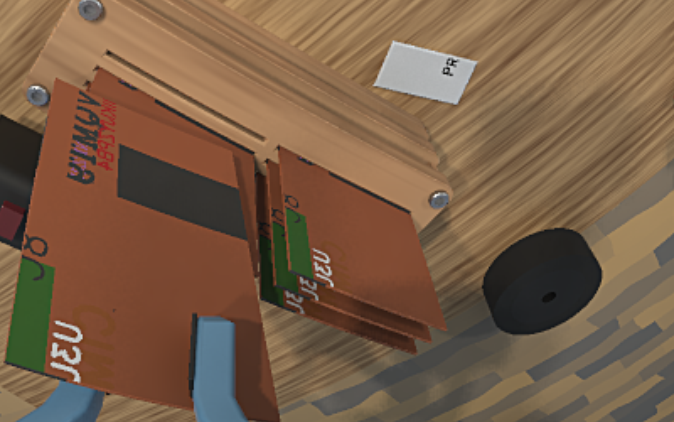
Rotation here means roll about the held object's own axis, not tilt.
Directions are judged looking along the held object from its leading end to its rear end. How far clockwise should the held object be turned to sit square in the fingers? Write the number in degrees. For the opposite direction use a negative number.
+30.7

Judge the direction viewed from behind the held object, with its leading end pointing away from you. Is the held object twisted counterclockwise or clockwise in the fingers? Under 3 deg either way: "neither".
clockwise

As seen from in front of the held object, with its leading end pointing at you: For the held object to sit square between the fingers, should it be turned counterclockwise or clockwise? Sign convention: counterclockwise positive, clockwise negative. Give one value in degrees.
-30.7
